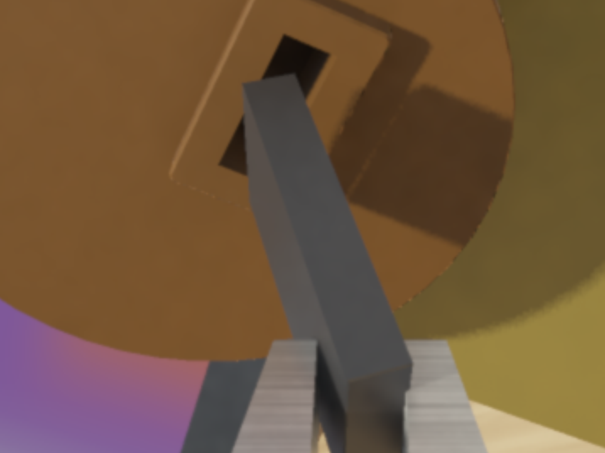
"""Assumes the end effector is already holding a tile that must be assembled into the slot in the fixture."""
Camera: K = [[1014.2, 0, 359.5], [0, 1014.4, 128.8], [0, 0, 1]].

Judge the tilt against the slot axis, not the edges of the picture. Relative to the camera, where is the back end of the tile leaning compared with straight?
Away from the camera
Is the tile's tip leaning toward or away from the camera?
It's leaning toward the camera.
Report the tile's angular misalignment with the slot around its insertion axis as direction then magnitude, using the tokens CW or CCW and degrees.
CCW 26
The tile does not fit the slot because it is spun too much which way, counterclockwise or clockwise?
counterclockwise
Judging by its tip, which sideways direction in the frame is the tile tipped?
Left
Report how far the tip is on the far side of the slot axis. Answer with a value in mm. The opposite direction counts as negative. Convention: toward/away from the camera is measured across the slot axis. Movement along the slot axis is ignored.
+0.9
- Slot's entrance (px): (275, 112)
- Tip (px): (270, 140)
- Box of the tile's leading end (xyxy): [241, 72, 296, 200]
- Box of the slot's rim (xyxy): [217, 33, 337, 184]
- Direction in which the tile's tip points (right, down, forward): [-0.30, -0.67, 0.68]
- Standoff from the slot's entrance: 5.5 mm
